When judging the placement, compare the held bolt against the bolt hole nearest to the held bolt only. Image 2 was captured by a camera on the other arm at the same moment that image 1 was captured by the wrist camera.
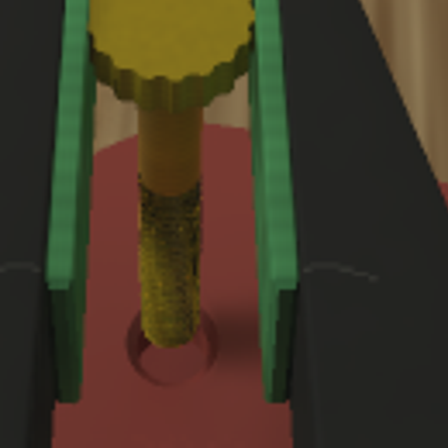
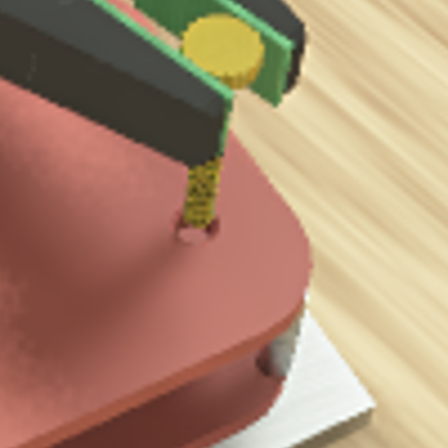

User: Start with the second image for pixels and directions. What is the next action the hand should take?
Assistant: It's lined up and straight, so slide it straight in.
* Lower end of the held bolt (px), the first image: [170, 321]
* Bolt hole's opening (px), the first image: [172, 342]
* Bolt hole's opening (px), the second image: [195, 224]
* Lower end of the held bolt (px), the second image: [198, 214]
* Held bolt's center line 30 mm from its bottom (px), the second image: [220, 58]
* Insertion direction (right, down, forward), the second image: [-0.02, 0.56, 0.83]
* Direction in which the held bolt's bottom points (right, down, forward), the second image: [-0.02, 0.56, 0.83]
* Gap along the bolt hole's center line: 0.23 cm
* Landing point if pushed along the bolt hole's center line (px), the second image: [196, 225]
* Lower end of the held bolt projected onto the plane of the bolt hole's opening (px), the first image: [170, 339]
